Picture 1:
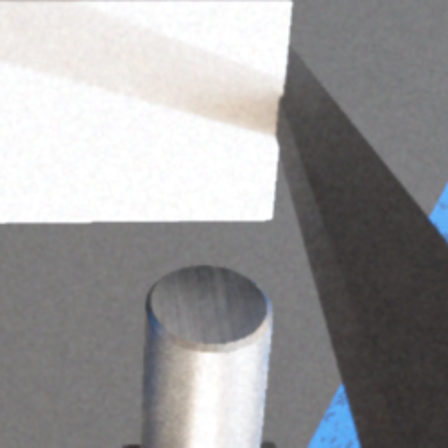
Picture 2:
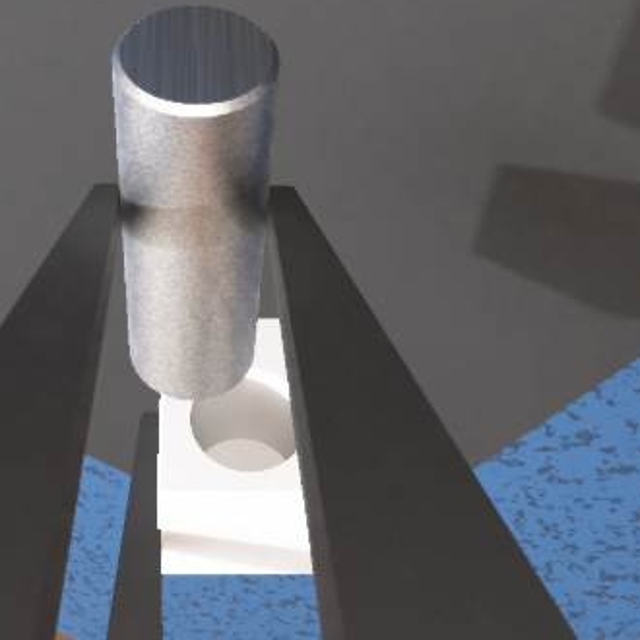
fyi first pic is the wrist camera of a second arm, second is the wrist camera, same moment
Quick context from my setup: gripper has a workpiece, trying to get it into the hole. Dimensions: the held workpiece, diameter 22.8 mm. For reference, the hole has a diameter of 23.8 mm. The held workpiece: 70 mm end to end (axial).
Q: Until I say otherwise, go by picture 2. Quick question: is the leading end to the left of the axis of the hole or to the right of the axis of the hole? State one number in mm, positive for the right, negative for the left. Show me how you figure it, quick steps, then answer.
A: Leading end at (192, 349), hole at (248, 418)
Gap along the axis ≈ 27.9 mm
Pushed straight in, it lands at (191, 427)
Its miss has a component of 56.3 px to the left
Scale that way ≈ 4.94 px/mm
Offset = 56.3 / 4.94 = 11.4 mm
Answer: -11.4

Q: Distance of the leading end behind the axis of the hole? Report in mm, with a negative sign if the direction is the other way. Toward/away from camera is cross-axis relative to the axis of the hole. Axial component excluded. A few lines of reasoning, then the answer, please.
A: Picture 2: leading end at (192, 349), hole at (248, 418)
Picture 1: leading end at (209, 302), hole at (147, 163)
Let g be the gap along the axis, d the offset away from picture 2's camera, and s the offset to the right in picture 2
s ≈ -11.4 mm
In picture 2 it looks 11.3 mm out along the axis: 0.51 g + 0.86 d + 0.04 s = 11.3
In picture 1 it looks 24.2 mm out along the axis: 0.84 g - 0.54 d + 0.07 s = 24.2
Solving: g = 27.9 mm, d = -2.9 mm
Answer: -2.9

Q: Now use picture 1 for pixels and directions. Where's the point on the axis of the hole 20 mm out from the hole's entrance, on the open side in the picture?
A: (144, 259)

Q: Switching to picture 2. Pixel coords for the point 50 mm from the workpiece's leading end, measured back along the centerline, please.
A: (194, 158)

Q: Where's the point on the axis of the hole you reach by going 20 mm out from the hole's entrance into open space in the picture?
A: (253, 363)

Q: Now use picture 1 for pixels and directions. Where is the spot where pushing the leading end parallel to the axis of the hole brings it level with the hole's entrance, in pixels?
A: (217, 169)

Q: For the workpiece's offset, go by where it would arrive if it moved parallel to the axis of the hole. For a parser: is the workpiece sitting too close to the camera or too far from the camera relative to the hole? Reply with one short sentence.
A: It is too close to the camera.

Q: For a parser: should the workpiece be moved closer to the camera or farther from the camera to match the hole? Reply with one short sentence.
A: It should be moved farther from the camera.

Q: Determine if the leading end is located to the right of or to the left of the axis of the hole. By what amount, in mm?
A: right, 11.7 mm

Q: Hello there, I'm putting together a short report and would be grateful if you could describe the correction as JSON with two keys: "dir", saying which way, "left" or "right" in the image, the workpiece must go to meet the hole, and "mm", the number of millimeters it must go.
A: {"dir": "left", "mm": 11.7}
